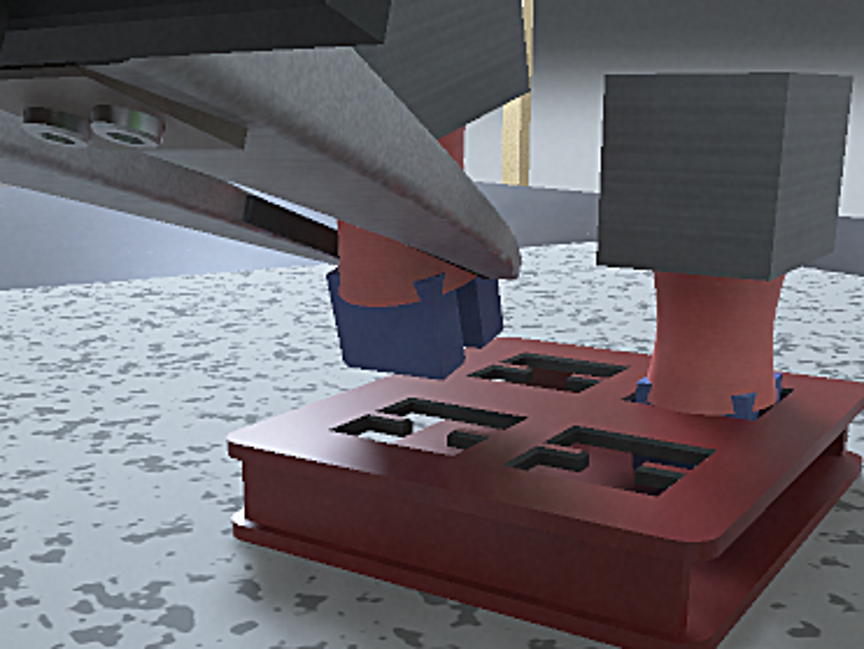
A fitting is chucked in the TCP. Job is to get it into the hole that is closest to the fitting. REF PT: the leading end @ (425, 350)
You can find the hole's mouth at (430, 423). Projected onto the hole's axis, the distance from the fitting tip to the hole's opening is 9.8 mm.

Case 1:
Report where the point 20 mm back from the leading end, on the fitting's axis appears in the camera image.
(406, 233)

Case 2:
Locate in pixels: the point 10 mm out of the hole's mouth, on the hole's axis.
(430, 362)

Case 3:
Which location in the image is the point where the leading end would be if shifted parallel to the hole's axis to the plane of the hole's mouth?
(425, 407)

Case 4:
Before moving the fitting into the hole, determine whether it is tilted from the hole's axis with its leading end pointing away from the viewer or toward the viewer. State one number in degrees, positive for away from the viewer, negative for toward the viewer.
11

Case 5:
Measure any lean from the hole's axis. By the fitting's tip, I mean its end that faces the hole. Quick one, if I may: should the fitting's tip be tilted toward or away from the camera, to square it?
Toward

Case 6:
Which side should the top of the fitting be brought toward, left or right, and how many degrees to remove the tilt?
Right, 8°

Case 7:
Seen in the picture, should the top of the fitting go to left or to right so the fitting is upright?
right

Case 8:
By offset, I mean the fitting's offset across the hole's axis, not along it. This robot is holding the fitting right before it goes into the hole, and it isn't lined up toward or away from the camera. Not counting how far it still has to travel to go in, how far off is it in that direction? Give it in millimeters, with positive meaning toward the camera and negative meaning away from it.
-9.6 mm

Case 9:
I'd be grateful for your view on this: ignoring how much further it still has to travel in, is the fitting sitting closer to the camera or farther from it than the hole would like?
farther
